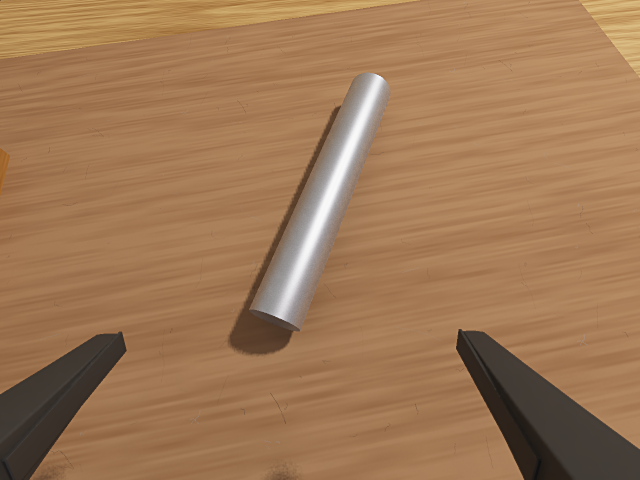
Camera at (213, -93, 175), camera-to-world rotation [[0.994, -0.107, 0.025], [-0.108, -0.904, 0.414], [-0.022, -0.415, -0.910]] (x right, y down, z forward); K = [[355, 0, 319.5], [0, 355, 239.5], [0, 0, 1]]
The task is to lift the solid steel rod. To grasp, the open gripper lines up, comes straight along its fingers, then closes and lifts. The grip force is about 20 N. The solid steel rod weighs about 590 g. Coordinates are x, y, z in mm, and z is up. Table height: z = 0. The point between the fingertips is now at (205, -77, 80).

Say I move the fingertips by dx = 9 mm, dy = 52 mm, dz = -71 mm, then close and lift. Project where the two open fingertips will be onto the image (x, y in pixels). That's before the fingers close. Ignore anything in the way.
(228, 255) and (400, 253)

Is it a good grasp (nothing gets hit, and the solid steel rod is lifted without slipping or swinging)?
No
